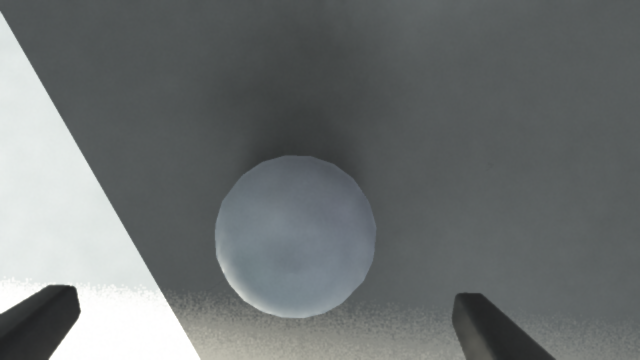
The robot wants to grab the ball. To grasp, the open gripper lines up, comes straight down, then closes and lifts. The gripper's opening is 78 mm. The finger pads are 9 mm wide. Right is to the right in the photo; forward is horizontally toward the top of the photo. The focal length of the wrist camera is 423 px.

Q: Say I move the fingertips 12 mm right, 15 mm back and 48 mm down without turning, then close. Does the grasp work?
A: Yes.
